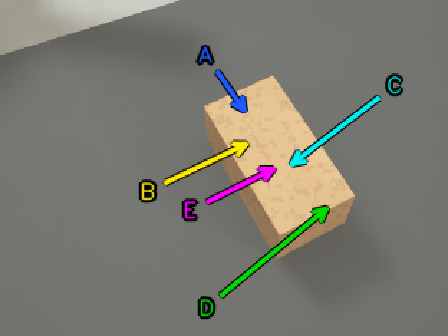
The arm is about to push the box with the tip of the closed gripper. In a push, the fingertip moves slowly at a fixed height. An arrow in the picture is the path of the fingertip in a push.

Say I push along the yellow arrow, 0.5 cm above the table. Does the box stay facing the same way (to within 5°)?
No
